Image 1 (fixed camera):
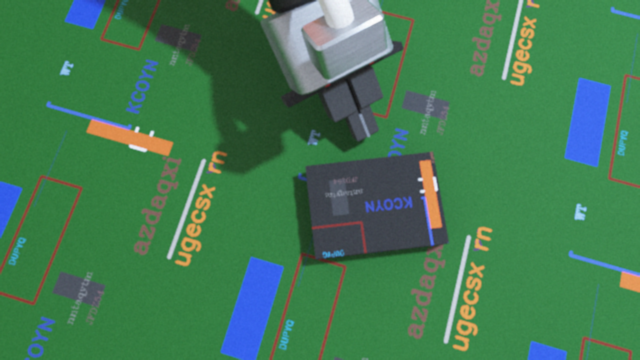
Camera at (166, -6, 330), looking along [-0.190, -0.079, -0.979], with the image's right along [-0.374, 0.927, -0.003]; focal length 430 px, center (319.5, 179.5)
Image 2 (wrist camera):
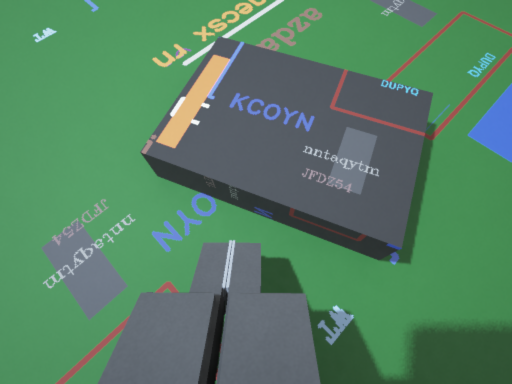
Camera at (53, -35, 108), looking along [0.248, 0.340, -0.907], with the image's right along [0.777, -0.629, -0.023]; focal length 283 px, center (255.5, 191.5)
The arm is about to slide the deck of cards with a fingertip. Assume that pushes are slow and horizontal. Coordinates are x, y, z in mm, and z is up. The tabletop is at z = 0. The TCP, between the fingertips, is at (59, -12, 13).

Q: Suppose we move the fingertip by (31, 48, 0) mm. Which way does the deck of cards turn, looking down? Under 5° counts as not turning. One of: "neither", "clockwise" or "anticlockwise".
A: clockwise

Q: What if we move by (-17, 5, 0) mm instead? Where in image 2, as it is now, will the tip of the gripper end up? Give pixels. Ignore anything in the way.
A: (181, 274)

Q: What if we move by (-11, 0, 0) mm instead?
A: (206, 274)

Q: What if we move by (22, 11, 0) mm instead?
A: (263, 193)

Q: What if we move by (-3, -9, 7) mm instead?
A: (241, 276)
